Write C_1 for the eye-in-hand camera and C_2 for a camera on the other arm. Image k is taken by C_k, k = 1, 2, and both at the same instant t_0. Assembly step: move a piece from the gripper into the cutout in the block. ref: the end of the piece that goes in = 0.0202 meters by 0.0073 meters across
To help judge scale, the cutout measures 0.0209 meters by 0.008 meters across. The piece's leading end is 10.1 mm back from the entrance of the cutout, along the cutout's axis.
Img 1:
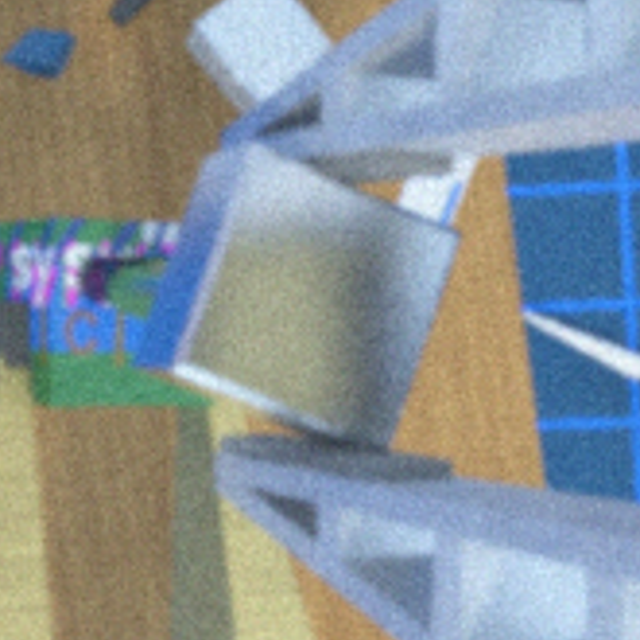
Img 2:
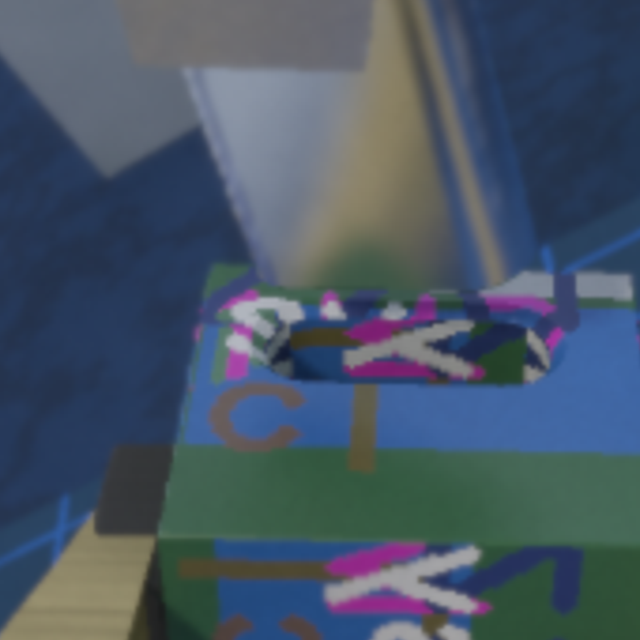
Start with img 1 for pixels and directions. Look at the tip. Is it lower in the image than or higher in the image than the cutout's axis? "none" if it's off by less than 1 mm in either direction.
Lower

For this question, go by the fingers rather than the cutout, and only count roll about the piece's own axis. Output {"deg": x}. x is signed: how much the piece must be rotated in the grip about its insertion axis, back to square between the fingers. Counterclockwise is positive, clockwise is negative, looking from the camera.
{"deg": 20}

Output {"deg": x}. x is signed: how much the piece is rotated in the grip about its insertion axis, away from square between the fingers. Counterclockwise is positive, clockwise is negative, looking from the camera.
{"deg": -20}

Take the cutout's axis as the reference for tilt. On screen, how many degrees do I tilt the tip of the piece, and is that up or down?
2°, up

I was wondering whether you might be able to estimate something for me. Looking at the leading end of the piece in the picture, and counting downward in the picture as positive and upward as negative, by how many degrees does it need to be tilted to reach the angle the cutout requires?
-2°

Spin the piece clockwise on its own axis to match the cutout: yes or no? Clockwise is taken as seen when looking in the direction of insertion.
No

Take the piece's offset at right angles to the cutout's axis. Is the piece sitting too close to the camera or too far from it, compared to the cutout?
Too close

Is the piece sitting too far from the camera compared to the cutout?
No

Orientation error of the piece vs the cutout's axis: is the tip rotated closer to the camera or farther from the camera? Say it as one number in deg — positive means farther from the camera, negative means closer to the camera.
15
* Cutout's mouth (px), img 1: [135, 278]
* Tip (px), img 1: [167, 306]
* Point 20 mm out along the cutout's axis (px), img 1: [213, 277]
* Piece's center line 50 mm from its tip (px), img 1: [322, 299]
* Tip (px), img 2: [394, 260]
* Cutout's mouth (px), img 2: [408, 341]
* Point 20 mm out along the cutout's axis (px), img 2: [412, 96]
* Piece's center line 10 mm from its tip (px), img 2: [354, 131]
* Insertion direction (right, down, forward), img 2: [-0.03, 0.78, 0.62]
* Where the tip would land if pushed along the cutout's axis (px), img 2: [393, 379]
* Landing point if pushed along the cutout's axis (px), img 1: [130, 305]

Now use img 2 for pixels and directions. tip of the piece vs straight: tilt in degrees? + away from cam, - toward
-2°

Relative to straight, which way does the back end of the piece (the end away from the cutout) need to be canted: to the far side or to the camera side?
Camera side
